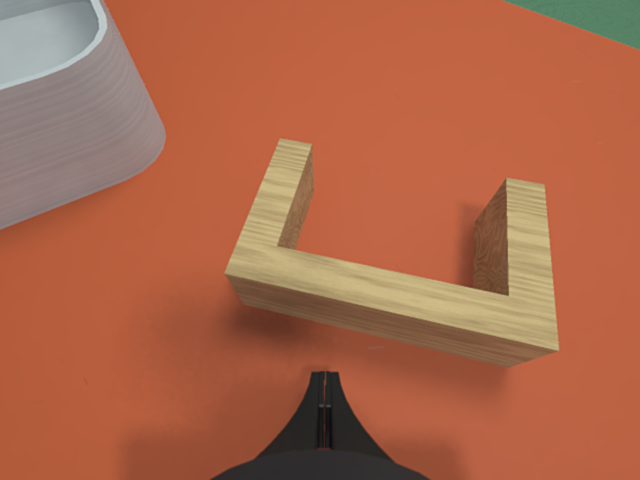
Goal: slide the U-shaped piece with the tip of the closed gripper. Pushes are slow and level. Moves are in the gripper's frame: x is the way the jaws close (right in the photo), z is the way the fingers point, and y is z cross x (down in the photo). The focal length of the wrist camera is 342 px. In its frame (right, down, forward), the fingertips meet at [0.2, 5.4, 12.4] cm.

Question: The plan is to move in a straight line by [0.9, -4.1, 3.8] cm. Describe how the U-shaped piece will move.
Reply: It slides, and turns clockwise by about 25° (seen from above).
